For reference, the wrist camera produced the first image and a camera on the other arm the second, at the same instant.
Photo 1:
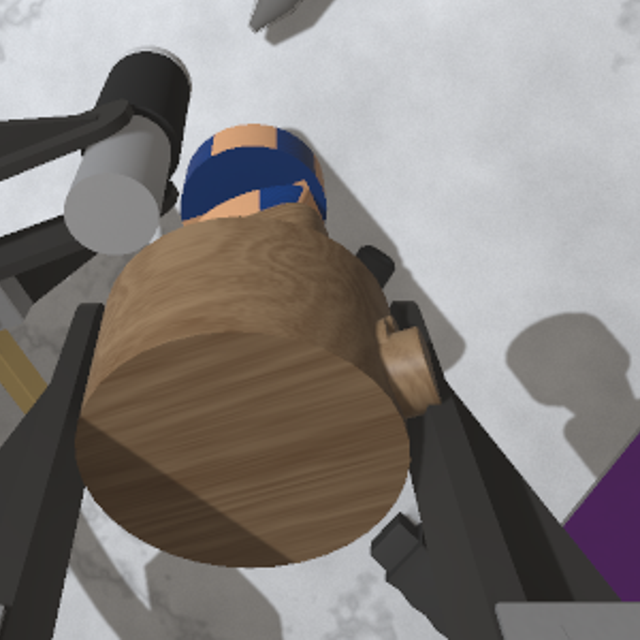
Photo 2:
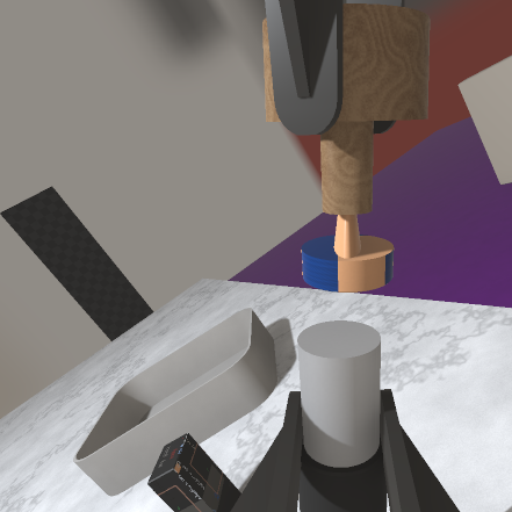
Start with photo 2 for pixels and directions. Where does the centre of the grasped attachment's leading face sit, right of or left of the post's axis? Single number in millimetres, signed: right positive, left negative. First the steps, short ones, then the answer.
Leading end at (347, 275), post at (339, 337)
Gap along the axis ≈ 5.6 mm
Pushed straight on, it lands at (347, 291)
Its miss has a component of 9.7 px right
Scale that way ≈ 3.46 px/mm
Offset = 9.7 / 3.46 = 2.8 mm
Answer: 2.8
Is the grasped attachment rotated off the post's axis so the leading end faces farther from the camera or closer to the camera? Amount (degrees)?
3° farther
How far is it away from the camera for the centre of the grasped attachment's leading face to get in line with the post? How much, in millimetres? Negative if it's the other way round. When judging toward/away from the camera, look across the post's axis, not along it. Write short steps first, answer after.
Photo 2: leading end at (347, 275), post at (339, 337)
Photo 1: leading end at (254, 185), post at (111, 215)
Let g be the gap along the axis, d the offset away from photo 2's camera, and s the offset to the right in photo 2
s ≈ 2.8 mm
In photo 2 it looks 19.8 mm out along the axis: 0.89 g + 0.45 d - 0.01 s = 19.8
In photo 1 it looks -13.7 mm out along the axis: 0.54 g - 0.56 d + 0.63 s = -13.7
Solving: g = 5.6 mm, d = 33.0 mm
Answer: -33.0
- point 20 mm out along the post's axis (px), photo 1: (95, 268)
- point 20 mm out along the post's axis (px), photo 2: (337, 261)
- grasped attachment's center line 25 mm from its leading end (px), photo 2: (347, 197)
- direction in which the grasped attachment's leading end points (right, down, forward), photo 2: [0.02, 0.92, 0.38]
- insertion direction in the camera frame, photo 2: [0.02, 0.94, 0.34]
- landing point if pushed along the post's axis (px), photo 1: (254, 173)
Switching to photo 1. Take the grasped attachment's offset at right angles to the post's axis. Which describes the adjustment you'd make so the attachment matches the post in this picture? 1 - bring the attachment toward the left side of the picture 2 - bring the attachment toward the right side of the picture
1
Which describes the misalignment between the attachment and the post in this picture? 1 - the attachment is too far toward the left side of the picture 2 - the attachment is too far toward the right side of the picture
2
